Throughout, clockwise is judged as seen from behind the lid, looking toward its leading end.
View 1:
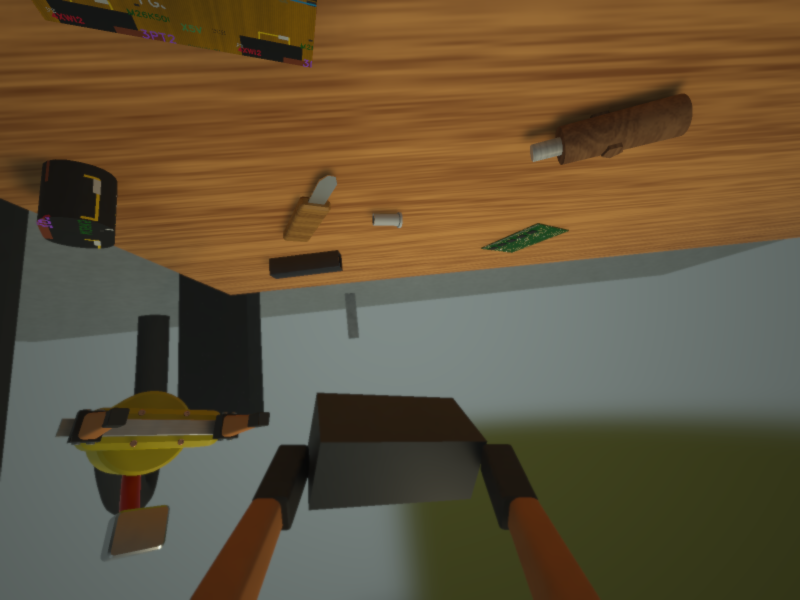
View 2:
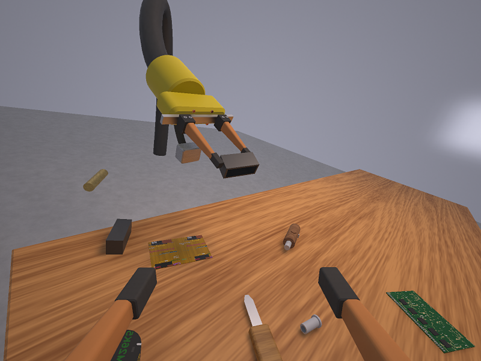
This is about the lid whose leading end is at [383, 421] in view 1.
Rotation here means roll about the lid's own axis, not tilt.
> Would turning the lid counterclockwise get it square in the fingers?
Yes
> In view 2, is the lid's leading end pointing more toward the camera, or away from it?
Toward
